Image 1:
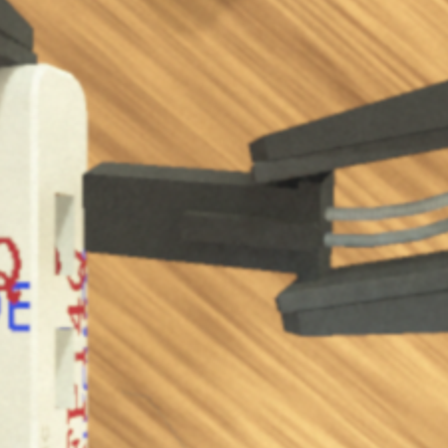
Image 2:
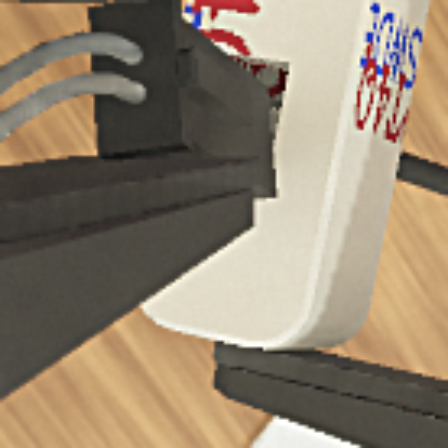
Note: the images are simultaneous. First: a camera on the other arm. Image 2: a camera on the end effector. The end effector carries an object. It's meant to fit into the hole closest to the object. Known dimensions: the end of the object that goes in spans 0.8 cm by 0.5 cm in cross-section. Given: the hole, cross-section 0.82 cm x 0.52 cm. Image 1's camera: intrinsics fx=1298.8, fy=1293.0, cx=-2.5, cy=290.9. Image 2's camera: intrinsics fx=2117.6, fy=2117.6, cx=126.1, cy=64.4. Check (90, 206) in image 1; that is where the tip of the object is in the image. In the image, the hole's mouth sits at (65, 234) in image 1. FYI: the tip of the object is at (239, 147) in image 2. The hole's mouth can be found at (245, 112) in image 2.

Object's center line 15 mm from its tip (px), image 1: (240, 219)
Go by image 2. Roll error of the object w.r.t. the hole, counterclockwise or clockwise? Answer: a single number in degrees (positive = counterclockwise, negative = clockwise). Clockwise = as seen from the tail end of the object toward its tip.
18.5
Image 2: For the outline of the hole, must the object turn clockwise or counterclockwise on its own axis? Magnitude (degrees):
18.5 deg clockwise
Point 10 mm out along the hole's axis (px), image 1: (161, 232)
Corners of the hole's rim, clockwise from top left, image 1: (55, 191), (74, 195), (74, 276), (55, 275)
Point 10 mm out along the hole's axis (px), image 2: (198, 96)
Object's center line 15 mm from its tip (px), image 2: (174, 102)
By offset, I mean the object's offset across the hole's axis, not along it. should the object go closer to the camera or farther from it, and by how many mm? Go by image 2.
farther from the camera, 1.5 mm
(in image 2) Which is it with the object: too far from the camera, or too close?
Too close to the camera, 1.5 mm.
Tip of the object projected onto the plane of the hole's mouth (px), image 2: (254, 151)
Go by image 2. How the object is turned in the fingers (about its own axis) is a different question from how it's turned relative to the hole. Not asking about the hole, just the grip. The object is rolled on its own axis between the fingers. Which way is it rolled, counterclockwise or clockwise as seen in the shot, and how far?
Counterclockwise, 8.1°
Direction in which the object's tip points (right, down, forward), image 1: [-0.89, -0.11, 0.43]
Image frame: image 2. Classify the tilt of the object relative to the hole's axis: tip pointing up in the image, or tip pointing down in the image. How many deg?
6.4 deg down
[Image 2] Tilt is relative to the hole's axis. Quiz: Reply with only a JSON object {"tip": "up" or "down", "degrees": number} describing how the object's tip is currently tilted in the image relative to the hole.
{"tip": "down", "degrees": 6.4}
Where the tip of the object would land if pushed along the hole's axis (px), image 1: (60, 207)
